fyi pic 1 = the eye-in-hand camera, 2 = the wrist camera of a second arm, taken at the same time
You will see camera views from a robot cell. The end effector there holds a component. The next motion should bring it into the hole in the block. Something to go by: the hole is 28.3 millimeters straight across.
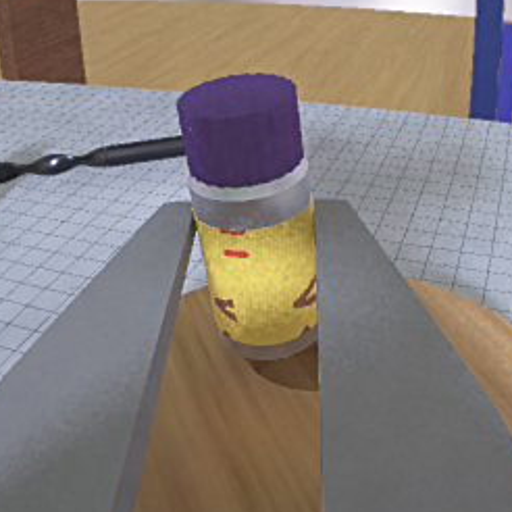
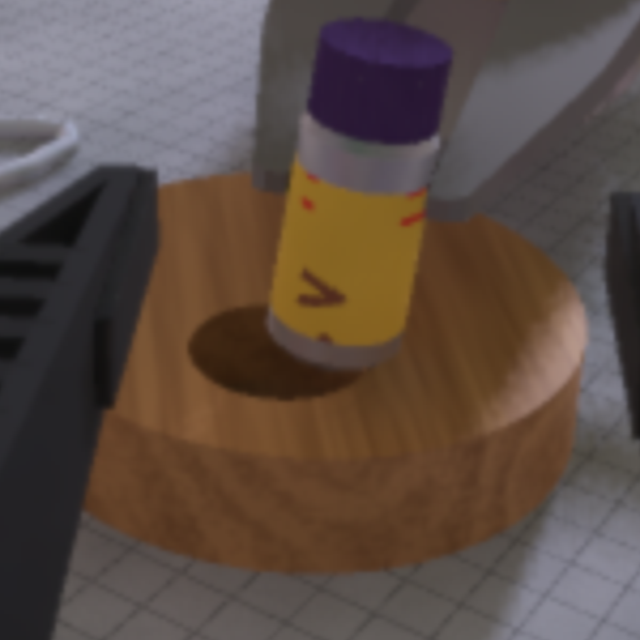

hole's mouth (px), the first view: (314, 343)
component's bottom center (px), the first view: (272, 332)
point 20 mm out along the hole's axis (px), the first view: (314, 257)
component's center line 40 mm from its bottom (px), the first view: (244, 147)
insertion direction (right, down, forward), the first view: [0.03, 0.89, 0.46]
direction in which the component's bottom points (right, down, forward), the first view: [0.12, 0.86, 0.49]
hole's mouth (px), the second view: (279, 349)
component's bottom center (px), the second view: (332, 342)
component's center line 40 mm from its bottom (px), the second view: (375, 102)
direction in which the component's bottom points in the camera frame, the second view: [-0.16, 0.95, 0.28]
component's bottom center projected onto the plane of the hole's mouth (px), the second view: (330, 359)
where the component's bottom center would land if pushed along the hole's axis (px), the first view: (273, 343)
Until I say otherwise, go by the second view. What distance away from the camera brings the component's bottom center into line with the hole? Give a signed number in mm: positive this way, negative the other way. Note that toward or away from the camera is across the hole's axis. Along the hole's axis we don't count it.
1.8
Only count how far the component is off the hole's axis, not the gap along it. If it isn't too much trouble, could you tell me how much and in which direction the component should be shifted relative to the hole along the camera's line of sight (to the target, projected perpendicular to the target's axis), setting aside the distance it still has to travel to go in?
1.8 mm away from the camera
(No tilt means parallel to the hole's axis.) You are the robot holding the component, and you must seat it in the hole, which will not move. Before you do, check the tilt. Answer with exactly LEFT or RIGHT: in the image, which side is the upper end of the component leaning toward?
RIGHT
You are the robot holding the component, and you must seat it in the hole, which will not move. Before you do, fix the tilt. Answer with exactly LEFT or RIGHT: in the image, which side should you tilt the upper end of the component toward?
LEFT
